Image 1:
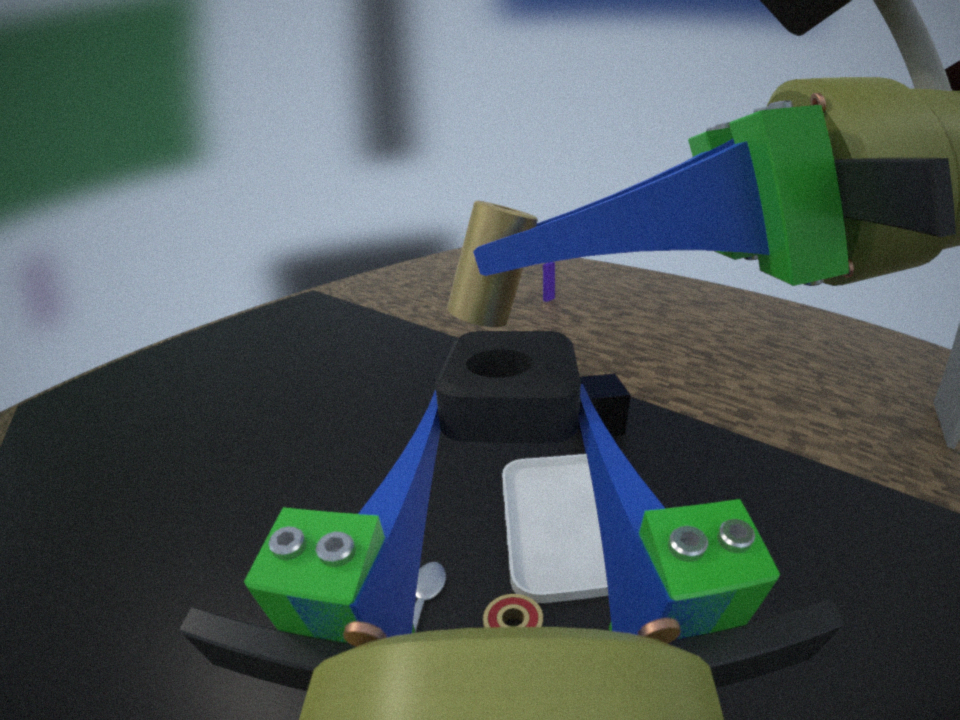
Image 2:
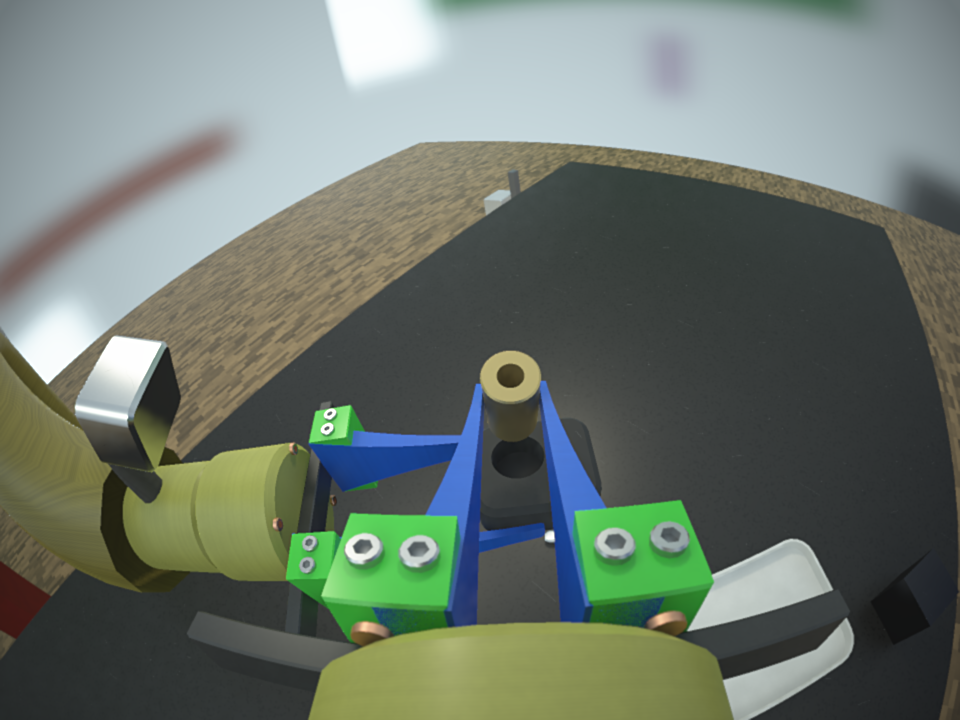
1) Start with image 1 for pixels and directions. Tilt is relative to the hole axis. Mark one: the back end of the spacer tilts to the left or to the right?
right
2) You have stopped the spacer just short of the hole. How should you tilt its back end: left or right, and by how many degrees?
Left, 18°
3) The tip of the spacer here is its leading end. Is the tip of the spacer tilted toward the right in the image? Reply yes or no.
no
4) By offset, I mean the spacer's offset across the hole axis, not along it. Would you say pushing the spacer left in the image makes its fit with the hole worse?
Yes
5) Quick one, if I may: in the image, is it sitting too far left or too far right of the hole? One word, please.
left
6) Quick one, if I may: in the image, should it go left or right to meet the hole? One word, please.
right
